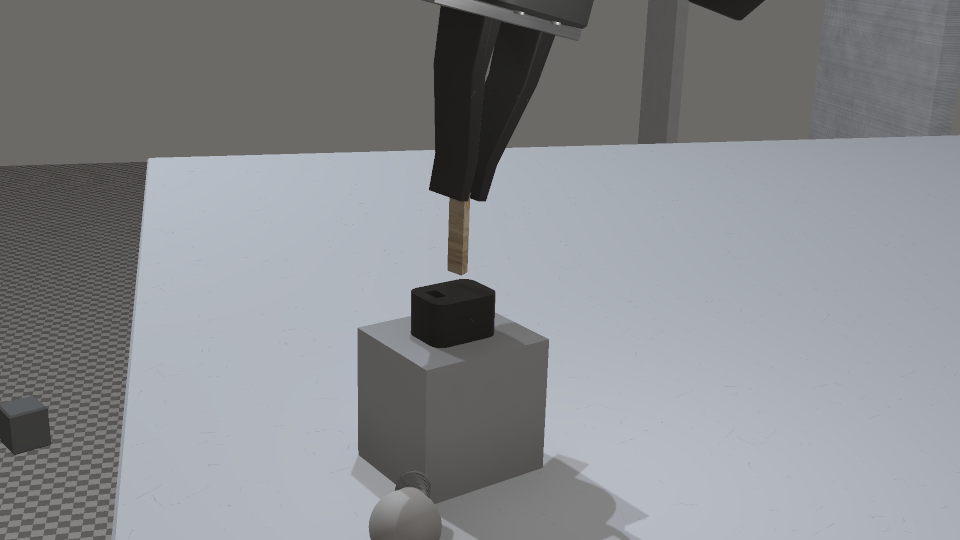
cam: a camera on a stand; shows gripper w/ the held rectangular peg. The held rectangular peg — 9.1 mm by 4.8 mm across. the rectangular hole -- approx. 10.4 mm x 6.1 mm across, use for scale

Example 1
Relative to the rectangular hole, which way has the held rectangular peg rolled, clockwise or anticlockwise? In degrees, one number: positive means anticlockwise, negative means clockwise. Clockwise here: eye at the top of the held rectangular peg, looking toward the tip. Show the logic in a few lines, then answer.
Across its tip, its midline runs from [450, 269] to [463, 274]
Matched to the rectangular hole, that would run from [452, 269] to [461, 275]
So it's rolled about 19° anticlockwise
Final answer: 19
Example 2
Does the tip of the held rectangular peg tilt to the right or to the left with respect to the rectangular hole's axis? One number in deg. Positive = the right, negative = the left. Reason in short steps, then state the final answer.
Tip at [457, 272]
30 mm back along its center line: [459, 217]
If it were straight, that would be at [458, 215]
The difference has a component of 0.5 px to the right
At about 2.01 px/mm, that's 0.5 / 2.01 = 0.2 mm
Its top leans asin(0.2 / 30) = 0° that way
Final answer: 0
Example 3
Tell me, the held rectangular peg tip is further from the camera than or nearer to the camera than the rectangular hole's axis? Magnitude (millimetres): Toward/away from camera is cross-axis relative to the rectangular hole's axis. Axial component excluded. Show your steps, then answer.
Tip at [457, 272], rectangular hole at [435, 294]
Gap along the axis ≈ 6.0 mm
Pushed straight in, it lands at [457, 283]
Its miss has a component of 11.4 px further from the camera
Scale that way ≈ 0.65 px/mm
Offset = 11.4 / 0.65 = 17.5 mm
Final answer: Further, 17.5 mm
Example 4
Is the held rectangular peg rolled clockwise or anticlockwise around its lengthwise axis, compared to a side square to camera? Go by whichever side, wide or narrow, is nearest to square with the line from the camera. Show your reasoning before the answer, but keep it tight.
Across its tip, its midline runs from [450, 269] to [463, 274]
Square to the camera, that would run from [449, 271] to [465, 272]
So it's rolled about 35° clockwise
Final answer: Clockwise
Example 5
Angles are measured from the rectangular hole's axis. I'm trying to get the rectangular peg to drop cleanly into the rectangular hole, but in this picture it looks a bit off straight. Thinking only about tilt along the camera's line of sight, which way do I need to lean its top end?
Away from the camera
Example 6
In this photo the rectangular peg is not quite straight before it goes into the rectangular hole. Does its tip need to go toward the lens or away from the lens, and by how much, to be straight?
Toward the lens, 7°
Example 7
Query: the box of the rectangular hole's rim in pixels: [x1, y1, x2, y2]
[424, 290, 446, 298]
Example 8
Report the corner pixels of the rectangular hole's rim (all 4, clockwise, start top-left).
[424, 292], [435, 290], [446, 296], [436, 298]
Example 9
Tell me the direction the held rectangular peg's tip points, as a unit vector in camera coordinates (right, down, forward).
[-0.04, 0.90, 0.43]
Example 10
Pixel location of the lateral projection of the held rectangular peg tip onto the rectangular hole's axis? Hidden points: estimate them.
[435, 282]
